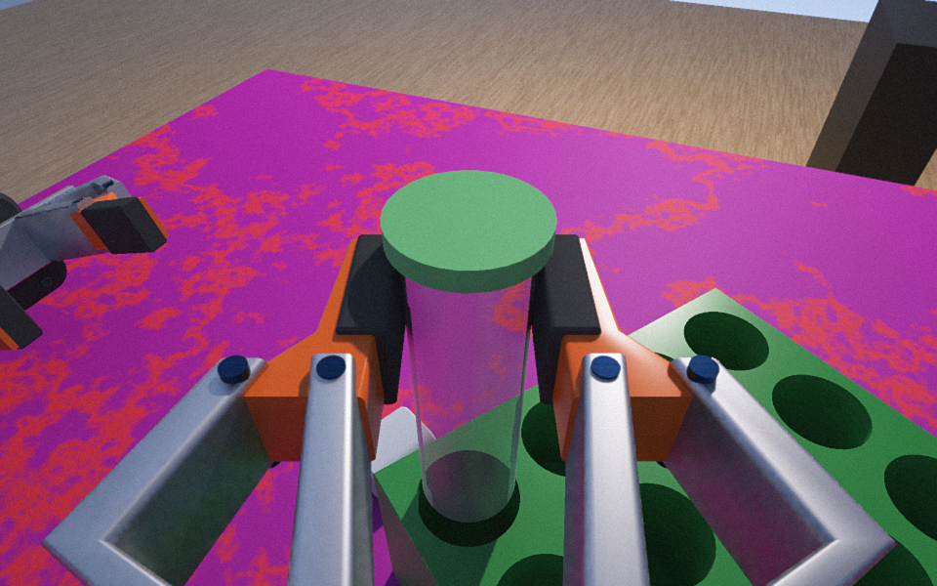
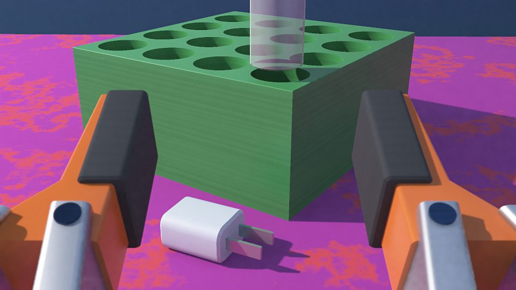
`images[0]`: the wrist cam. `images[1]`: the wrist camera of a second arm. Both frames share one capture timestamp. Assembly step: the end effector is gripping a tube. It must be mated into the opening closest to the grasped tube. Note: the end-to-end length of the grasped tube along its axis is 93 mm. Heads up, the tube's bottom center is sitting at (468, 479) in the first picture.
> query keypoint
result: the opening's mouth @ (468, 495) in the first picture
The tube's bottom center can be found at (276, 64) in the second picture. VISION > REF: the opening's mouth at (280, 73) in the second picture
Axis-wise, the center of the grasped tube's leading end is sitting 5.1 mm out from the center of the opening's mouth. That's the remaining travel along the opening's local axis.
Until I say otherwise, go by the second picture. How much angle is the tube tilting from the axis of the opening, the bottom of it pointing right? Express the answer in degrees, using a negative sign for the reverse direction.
0
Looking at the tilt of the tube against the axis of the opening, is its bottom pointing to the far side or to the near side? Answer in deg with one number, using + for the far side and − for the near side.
0
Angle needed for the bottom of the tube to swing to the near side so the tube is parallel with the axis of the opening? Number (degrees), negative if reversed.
0
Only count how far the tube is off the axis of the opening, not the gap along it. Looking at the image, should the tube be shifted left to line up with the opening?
No
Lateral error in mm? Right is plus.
-2 mm
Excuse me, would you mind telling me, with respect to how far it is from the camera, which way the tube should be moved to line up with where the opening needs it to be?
Farther from the camera
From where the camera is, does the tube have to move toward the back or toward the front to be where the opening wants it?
back
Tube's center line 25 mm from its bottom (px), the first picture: (468, 429)
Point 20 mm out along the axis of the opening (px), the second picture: (281, 35)
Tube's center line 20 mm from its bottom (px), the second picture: (277, 25)
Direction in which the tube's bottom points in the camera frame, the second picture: [0.00, 0.92, 0.39]
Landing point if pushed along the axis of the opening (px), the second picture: (276, 74)
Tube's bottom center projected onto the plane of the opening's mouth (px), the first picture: (468, 488)
